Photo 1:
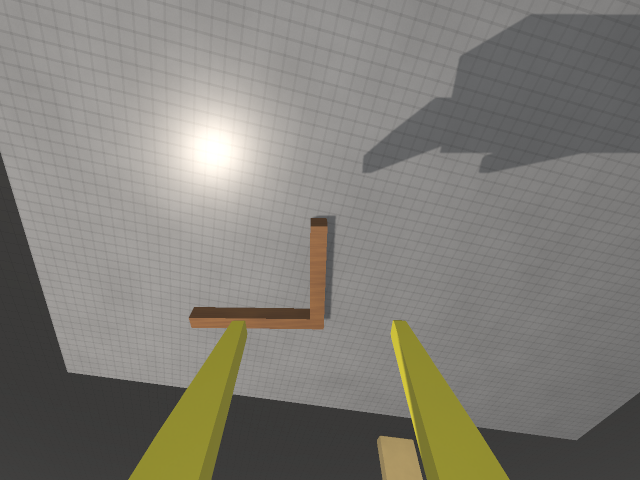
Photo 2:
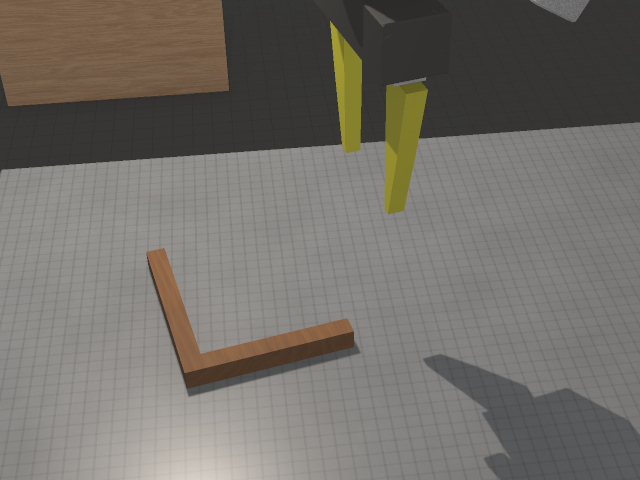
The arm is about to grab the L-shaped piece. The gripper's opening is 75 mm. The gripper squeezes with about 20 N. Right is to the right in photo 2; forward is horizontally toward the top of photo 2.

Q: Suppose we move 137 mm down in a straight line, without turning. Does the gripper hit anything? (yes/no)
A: no
